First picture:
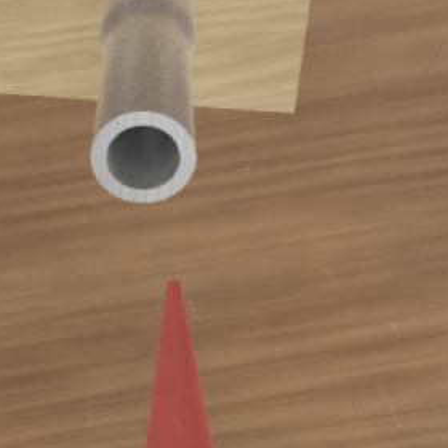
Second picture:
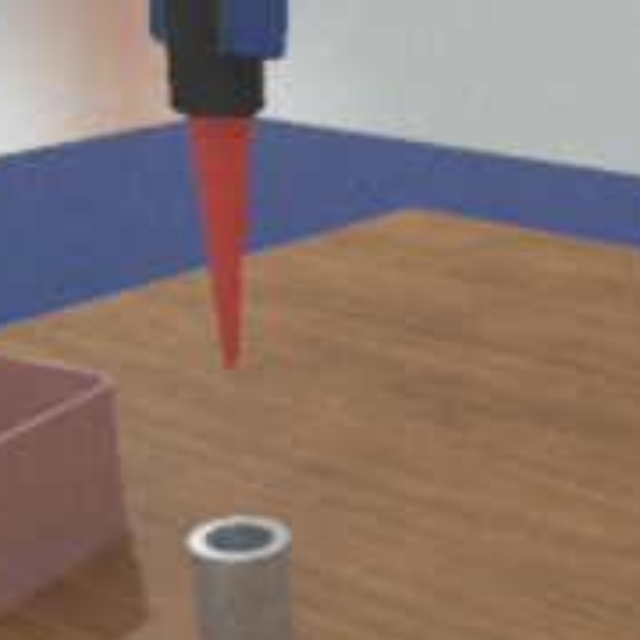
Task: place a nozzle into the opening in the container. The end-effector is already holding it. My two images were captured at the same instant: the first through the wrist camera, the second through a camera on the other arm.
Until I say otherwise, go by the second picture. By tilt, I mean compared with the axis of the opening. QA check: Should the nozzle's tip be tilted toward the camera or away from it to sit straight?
The tip should be tilted 2° away from the camera.

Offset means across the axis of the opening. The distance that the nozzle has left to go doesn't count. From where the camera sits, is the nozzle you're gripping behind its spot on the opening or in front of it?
Behind

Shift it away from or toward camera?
Toward

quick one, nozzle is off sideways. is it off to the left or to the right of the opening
to the right

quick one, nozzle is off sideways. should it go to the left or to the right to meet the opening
to the left

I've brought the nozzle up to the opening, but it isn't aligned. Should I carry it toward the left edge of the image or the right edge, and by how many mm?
The left edge, 0.8 mm
